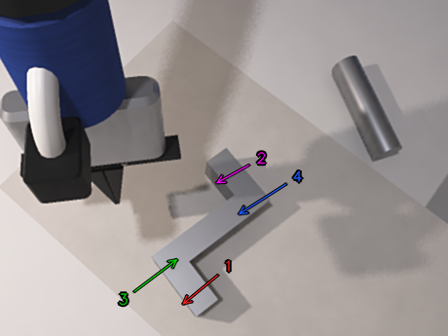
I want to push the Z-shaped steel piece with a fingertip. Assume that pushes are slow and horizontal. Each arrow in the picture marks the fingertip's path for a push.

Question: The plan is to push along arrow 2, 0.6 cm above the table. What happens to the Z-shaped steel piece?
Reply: It slides, and turns counterclockwise by about 10° (seen from above).
